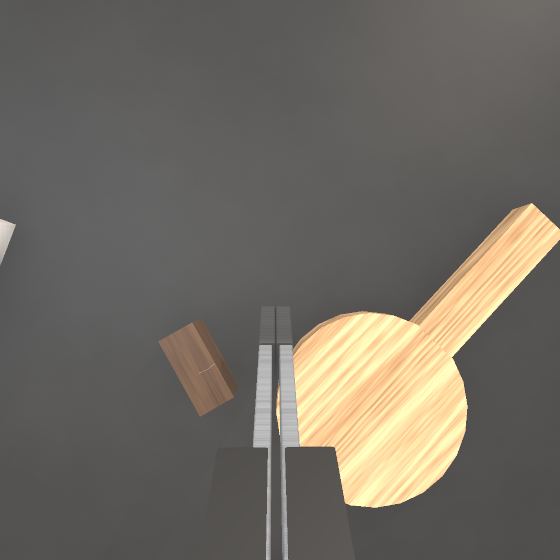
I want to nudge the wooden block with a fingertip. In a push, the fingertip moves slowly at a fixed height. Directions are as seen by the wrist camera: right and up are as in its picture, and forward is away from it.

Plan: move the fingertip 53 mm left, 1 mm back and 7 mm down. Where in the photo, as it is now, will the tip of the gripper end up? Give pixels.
(179, 336)

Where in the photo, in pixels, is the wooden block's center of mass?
(200, 364)

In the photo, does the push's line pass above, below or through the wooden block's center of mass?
Above it

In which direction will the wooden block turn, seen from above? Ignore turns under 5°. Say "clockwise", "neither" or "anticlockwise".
anticlockwise

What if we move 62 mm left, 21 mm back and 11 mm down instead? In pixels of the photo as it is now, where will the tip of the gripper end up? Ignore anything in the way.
(147, 352)

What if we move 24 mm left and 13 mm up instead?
(232, 300)

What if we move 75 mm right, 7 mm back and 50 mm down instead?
(415, 419)
